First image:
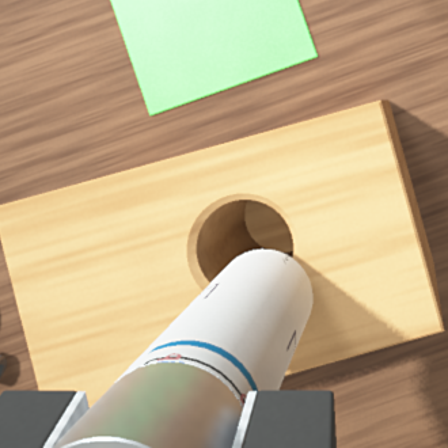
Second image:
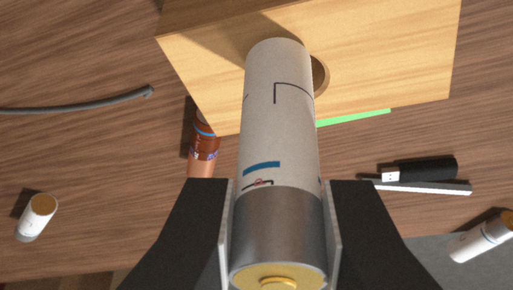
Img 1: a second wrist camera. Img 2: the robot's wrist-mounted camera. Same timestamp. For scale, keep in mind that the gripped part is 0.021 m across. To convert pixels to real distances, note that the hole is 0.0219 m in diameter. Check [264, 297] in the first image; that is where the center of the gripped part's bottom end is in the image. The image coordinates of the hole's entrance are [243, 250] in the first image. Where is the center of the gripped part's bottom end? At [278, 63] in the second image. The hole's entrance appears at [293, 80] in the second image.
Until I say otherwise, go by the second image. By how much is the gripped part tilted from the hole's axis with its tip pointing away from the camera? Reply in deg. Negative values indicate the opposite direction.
+2

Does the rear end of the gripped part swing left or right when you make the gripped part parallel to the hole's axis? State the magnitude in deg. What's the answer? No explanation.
0 degrees

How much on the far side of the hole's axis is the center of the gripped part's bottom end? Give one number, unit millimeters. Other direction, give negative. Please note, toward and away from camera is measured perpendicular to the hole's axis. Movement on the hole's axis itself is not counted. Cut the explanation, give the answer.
-9.7

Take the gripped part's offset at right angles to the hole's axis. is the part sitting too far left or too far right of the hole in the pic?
too far left

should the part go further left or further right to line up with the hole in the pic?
further right

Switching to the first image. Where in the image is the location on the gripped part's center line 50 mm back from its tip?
[177, 429]

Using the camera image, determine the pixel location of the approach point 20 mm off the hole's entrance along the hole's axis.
[214, 276]

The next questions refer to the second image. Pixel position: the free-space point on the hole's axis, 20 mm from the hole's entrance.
[295, 124]

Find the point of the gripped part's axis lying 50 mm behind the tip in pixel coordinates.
[278, 198]

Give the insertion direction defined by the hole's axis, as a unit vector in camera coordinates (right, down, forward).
[0.03, -0.80, 0.60]

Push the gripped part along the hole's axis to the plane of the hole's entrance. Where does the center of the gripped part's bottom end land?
[278, 58]

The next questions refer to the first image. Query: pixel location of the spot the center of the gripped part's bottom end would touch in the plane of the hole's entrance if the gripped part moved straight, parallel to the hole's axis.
[267, 293]

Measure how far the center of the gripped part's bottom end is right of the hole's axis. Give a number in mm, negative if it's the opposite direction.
+5.4
